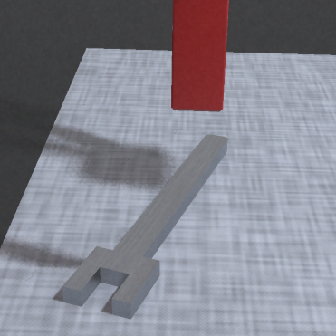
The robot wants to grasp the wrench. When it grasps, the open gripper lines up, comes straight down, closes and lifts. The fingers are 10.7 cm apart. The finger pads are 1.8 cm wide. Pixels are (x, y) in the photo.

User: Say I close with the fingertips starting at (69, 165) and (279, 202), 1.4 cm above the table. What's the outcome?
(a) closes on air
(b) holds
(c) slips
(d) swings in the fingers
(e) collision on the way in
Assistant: a
